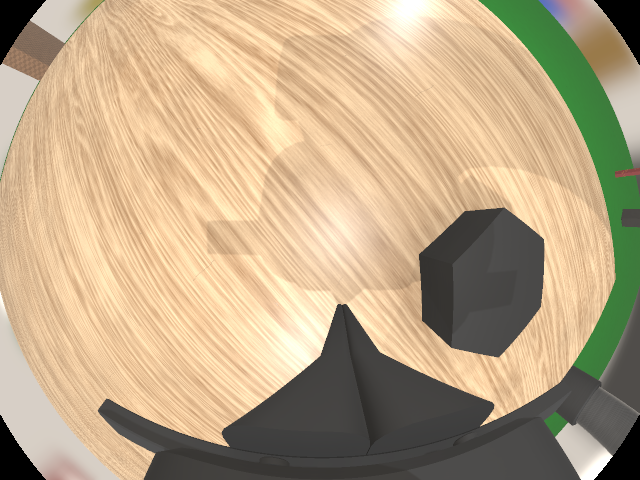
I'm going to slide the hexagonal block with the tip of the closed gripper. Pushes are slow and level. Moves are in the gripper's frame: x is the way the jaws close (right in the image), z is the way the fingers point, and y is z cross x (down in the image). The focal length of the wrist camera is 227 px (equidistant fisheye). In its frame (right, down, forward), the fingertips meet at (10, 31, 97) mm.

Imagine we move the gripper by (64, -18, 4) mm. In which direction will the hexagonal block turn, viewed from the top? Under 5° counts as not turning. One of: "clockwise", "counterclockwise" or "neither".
clockwise

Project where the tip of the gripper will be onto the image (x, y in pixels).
(468, 266)

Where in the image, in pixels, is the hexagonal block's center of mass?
(486, 282)
